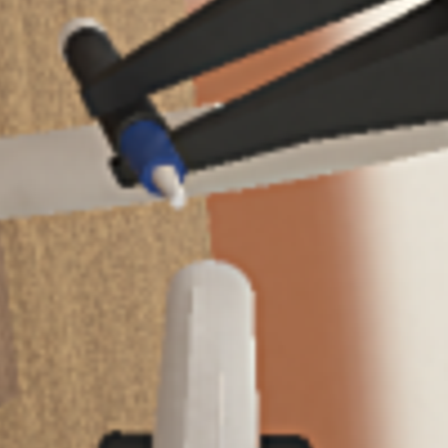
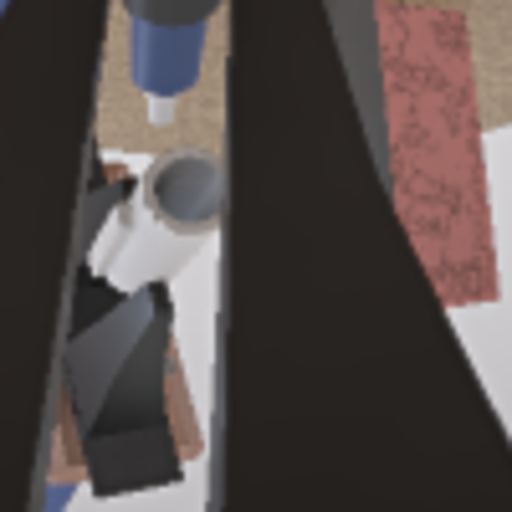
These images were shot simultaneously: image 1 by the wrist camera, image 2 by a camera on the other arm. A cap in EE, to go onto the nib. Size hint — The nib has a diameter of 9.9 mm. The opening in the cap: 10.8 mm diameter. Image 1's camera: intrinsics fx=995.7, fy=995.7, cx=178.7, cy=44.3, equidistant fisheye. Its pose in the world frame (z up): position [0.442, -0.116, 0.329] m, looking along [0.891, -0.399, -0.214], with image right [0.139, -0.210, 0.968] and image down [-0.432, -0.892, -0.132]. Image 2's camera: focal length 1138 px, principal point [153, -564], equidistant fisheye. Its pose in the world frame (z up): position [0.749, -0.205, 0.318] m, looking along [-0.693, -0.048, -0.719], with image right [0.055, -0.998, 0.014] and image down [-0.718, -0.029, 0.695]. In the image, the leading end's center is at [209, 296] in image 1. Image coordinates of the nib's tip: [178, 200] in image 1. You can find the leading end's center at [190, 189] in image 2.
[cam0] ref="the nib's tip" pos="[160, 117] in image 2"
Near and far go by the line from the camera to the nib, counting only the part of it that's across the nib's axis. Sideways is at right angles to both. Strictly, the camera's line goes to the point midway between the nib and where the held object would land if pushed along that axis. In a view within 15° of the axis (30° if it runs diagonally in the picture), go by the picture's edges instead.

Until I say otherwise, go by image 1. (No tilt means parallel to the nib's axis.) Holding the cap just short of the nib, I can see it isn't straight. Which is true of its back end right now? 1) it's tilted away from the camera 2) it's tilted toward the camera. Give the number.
2
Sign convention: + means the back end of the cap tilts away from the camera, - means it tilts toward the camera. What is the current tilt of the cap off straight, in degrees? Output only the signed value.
-10
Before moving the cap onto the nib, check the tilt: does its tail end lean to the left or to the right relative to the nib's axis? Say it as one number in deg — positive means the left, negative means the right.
+16
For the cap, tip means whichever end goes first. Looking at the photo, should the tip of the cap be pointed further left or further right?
It should be pointed further left.
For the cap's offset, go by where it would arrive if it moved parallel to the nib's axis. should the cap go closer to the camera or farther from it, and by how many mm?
closer to the camera, 5 mm
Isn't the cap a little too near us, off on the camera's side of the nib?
No
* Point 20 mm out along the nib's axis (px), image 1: [212, 256]
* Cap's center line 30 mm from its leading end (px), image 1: [206, 409]
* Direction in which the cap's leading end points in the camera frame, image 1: [0.04, -0.33, 0.94]
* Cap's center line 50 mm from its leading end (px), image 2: [143, 254]
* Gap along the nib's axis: 23 mm
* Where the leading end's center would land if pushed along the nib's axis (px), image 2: [201, 101]
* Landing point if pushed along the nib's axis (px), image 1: [171, 229]
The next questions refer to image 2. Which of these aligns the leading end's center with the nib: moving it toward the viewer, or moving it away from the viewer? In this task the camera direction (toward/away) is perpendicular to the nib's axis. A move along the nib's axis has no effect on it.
Toward
